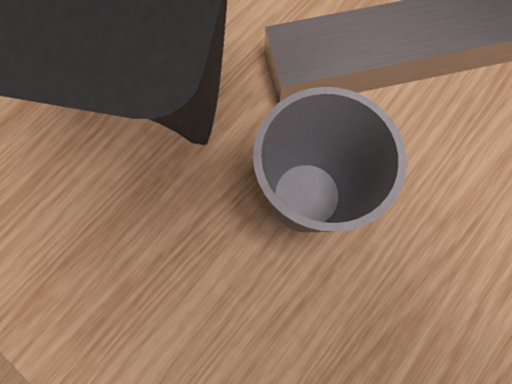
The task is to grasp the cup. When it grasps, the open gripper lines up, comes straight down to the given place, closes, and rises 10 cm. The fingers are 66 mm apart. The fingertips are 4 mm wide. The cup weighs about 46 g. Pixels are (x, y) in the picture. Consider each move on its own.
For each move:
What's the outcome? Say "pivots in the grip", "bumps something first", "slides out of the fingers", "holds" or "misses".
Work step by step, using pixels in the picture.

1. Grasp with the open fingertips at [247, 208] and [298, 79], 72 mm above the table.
Way in: clear.
The fingers overlap it by 3 mm from their tips.
They meet a corner or a slope.
That's too steep for friction to hold.
Answer: slides out of the fingers

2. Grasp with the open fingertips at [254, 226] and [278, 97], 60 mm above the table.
Way in: clear.
The fingers overlap it by 15 mm from their tips.
They meet a corner or a slope.
That's too steep for friction to hold.
Answer: slides out of the fingers
